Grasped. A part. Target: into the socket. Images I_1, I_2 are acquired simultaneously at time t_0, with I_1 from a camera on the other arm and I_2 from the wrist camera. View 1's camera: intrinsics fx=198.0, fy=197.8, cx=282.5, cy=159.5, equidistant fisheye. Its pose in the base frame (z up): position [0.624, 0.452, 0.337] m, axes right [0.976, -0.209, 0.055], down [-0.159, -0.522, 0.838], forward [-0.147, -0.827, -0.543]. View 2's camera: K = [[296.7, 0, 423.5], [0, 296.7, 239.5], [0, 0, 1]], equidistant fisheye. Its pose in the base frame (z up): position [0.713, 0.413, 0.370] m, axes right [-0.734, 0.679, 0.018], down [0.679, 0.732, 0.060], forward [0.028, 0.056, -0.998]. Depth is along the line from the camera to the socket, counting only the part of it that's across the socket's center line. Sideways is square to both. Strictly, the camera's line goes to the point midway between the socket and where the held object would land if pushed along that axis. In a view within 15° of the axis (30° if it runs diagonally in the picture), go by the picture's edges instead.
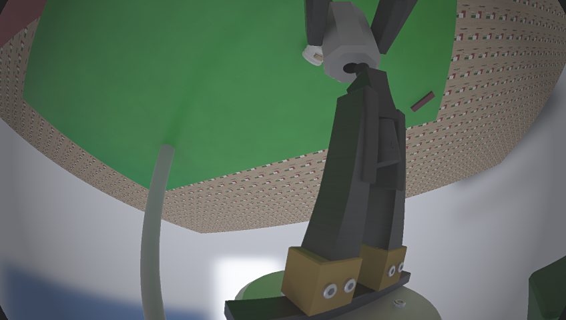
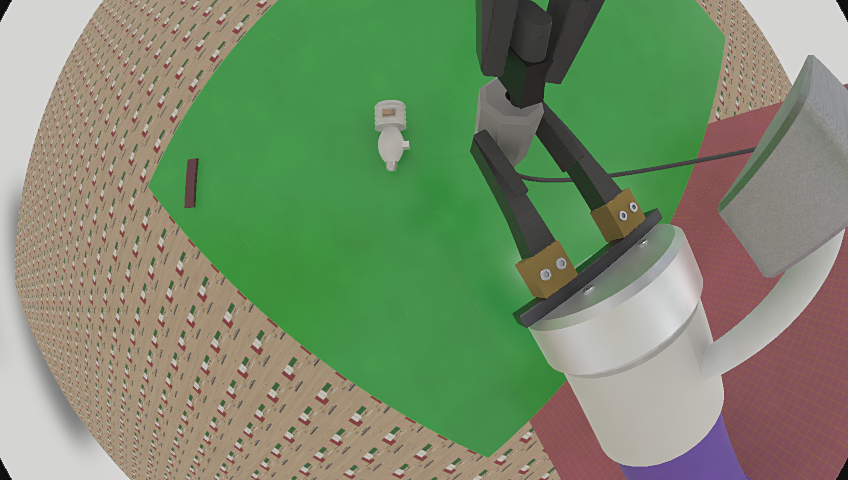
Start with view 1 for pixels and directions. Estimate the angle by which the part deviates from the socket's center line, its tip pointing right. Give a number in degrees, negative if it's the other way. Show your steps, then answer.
Tip at (361, 67)
30 mm back along its center line: (377, 131)
If it were straight, that would be at (373, 130)
The difference has a component of 4.2 px right
At about 2.6 px/mm, that's 4.2 / 2.6 = 1.6 mm
Its tail end leans asin(1.6 / 30) = 3° that way, so its tip points left
Final answer: -3
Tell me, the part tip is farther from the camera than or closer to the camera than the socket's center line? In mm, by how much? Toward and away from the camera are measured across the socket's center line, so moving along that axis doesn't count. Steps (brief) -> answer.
View 1: tip at (361, 67), socket at (351, 68)
View 2: tip at (518, 101), socket at (514, 96)
Let g be the gap along the axis, d the offset away from view 1's camera, and s the offset to the right in view 1
s ≈ 4.6 mm
In view 1 it looks 0.1 mm out along the axis: 0.77 g + 0.64 d - 0.02 s = 0.1
In view 2 it looks 1.9 mm across the axis (right is positive): -0.97 d - 0.26 s = 1.9
Solving: g = 2.9 mm, d = -3.2 mm
Final answer: 3.2 mm closer
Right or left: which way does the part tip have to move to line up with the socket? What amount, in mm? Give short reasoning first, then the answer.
Tip at (361, 67), socket at (351, 68)
Gap along the axis ≈ 2.8 mm
Pushed straight in, it lands at (360, 62)
Its miss has a component of 10.1 px right
Scale that way ≈ 2.17 px/mm
Offset = 10.1 / 2.17 = 4.7 mm
Final answer: 4.7 mm left
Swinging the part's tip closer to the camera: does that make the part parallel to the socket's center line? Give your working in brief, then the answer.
If it were straight, the part would be seen about 51° from end-on
It's seen about 54° from end-on
Its tail end leans 54 - 51 = 3° farther from the camera, so its tip points closer to the camera
Final answer: no
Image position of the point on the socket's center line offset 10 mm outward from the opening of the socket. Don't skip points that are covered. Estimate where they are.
(354, 85)
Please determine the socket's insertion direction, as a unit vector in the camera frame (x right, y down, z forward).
[0.02, -0.97, 0.24]
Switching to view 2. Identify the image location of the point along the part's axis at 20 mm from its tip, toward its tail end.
(523, 64)
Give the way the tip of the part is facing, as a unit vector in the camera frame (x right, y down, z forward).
[0.16, 0.25, 0.96]
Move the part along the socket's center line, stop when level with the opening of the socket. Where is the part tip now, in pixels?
(517, 106)
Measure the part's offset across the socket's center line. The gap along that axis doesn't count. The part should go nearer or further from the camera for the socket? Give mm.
Further, 5.3 mm.
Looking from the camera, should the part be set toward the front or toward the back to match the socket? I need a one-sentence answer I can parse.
It should be set toward the back.
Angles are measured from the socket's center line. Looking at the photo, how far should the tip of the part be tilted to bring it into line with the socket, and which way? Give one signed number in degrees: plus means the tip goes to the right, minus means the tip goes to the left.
-4°
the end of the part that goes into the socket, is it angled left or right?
right
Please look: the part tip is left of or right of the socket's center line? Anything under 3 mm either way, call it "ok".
ok
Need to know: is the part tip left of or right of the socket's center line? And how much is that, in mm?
1.9 mm right
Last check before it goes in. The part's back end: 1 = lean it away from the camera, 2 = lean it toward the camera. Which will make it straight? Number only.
1
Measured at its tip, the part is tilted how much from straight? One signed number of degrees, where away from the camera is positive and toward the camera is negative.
+2°
